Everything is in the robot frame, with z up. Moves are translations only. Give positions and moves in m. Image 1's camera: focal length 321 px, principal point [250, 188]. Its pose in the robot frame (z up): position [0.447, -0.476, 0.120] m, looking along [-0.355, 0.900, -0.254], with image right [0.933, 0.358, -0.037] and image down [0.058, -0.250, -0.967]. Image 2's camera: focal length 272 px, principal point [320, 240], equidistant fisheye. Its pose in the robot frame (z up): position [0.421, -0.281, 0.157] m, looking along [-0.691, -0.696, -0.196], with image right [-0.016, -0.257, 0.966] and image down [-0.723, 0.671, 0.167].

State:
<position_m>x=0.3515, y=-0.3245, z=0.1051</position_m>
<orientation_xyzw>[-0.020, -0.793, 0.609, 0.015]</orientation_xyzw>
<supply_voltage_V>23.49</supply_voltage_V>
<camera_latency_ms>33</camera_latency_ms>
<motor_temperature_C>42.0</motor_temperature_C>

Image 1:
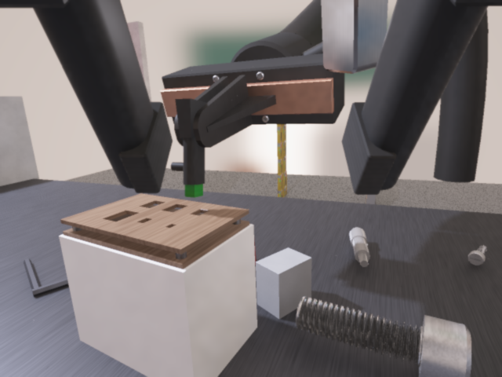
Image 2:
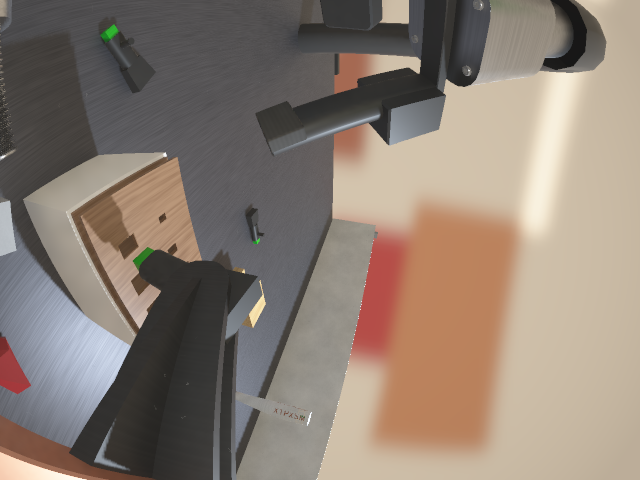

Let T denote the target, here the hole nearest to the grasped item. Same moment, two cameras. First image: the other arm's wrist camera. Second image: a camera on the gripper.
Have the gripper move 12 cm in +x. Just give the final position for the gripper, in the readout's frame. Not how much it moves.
x=0.4715, y=-0.3245, z=0.1051
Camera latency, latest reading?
33 ms
